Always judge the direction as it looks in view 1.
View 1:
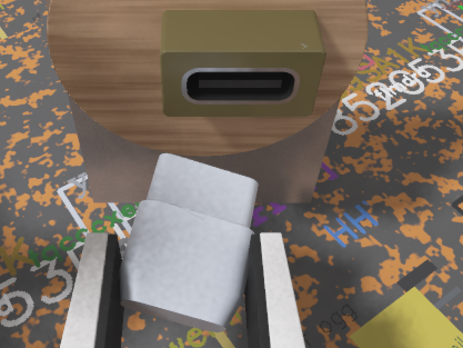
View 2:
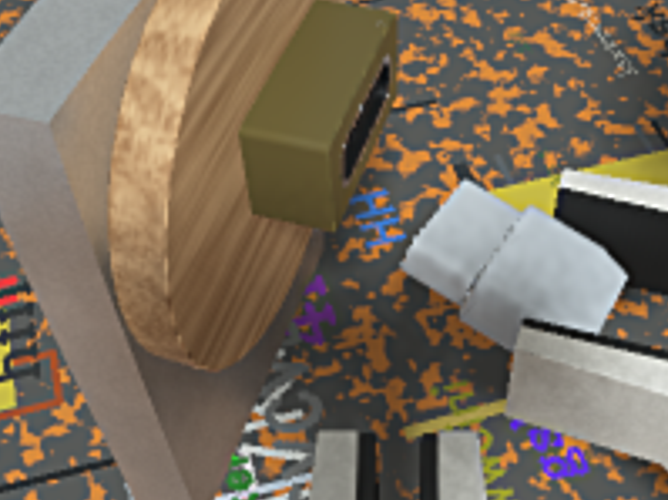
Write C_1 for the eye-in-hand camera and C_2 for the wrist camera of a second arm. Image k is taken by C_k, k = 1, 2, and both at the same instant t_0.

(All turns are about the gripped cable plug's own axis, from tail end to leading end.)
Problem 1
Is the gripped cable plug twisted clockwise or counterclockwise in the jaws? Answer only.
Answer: clockwise
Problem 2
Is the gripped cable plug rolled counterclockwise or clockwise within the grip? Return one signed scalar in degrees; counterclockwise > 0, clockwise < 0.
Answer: -12
